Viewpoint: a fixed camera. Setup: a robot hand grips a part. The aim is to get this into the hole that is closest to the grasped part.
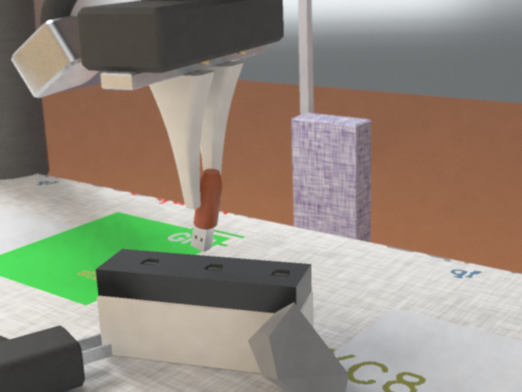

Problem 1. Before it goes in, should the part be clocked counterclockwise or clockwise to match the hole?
counterclockwise
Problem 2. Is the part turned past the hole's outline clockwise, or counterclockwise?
clockwise
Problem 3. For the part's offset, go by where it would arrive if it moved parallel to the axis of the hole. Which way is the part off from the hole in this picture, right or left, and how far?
Left, 5.0 mm
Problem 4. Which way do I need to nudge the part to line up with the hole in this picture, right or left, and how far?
Right, 5.0 mm
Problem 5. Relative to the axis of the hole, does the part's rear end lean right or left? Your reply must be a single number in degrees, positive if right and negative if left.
9
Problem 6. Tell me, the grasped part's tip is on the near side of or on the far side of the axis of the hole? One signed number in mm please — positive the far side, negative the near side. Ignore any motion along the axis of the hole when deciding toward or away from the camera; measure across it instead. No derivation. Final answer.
1.8
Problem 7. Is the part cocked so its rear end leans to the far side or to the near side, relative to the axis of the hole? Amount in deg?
Near side, 7 degrees
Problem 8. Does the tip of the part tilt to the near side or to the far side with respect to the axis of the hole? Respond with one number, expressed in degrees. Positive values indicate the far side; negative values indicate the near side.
7
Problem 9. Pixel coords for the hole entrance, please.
(214, 267)
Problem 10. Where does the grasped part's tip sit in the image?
(202, 247)
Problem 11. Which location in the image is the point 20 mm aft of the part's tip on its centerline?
(207, 209)
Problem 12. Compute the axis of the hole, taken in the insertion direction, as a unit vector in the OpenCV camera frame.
[0.04, 0.96, 0.29]
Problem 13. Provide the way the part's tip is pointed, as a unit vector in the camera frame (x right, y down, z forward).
[-0.14, 0.91, 0.39]
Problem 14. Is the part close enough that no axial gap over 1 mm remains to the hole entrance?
No
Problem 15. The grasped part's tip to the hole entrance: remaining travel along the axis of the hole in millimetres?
9.9 mm
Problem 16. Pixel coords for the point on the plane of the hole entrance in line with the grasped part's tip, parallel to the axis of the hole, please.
(203, 266)
